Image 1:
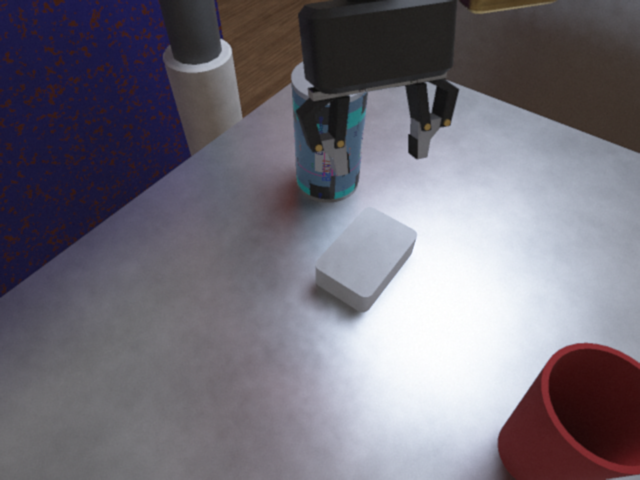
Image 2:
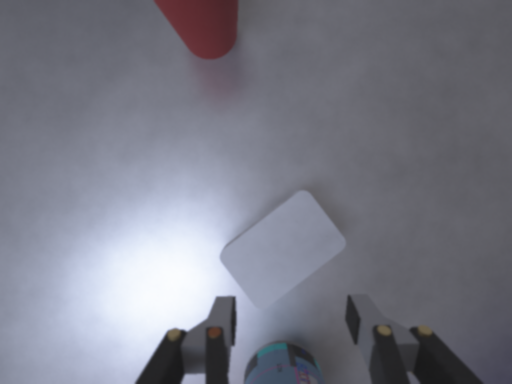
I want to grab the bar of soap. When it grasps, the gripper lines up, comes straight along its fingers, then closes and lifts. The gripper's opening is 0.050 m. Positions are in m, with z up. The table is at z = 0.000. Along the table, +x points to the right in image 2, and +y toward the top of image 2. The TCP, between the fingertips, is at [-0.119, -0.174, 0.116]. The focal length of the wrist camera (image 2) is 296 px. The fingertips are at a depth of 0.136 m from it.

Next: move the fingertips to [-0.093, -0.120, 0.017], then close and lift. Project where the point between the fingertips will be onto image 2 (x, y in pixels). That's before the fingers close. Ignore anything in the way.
[310, 190]

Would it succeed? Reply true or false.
false

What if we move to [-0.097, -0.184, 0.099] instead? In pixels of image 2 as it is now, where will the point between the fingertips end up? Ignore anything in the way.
[331, 313]

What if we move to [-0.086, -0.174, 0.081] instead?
[342, 283]

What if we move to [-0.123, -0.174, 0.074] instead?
[277, 280]

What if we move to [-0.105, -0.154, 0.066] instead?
[305, 244]

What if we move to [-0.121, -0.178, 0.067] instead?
[279, 282]

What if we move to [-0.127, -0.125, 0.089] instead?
[271, 198]
